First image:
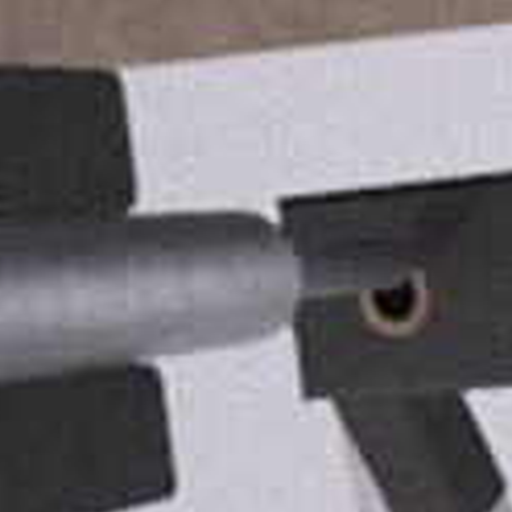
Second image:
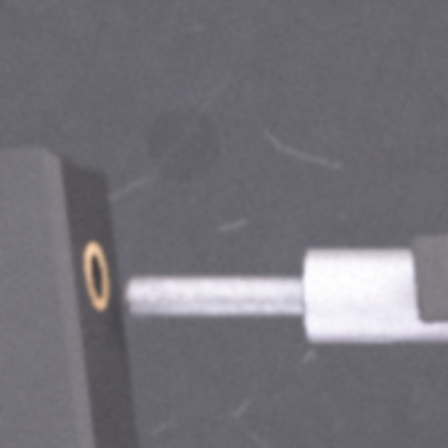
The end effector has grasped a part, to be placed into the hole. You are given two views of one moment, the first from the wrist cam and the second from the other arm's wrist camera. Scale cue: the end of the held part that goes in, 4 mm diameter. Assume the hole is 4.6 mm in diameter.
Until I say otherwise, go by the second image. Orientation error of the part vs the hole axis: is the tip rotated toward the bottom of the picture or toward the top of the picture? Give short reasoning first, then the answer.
Tip at (127, 296)
20 mm back along its center line: (329, 295)
If it were straight, that would be at (328, 278)
The difference has a component of 17.3 px toward the bottom of the picture
At about 9.64 px/mm, that's 17.3 / 9.64 = 1.8 mm
Its back end leans asin(1.8 / 20) = 5° that way, so its tip points toward the top of the picture
=> Up
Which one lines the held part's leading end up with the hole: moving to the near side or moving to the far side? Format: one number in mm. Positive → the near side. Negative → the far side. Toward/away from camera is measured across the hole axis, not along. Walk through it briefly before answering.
The second image: tip at (127, 296), hole at (96, 276)
The first image: tip at (395, 262), hole at (393, 295)
Let g be the gap along the axis, d the offset away from the second image's camera, and s the offset downward in the second image
s ≈ 2.3 mm
In the second image it looks 2.6 mm out along the axis: 0.97 g + 0.26 d = 2.6
In the first image it looks -2.6 mm across the axis (down is positive): -1.0 d = -2.6
Solving: g = 2.0 mm, d = 2.6 mm
=> +2.6
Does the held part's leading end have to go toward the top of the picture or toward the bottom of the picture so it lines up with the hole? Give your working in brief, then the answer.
Tip at (127, 296), hole at (96, 276)
Gap along the axis ≈ 2.0 mm
Pushed straight in, it lands at (107, 298)
Its miss has a component of 23.0 px toward the bottom of the picture
Scale that way ≈ 10.08 px/mm
Offset = 23.0 / 10.08 = 2.3 mm
=> Up
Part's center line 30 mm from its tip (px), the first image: (110, 290)
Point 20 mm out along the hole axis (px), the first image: (202, 319)
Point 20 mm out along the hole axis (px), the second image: (303, 258)
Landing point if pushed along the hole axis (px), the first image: (411, 260)
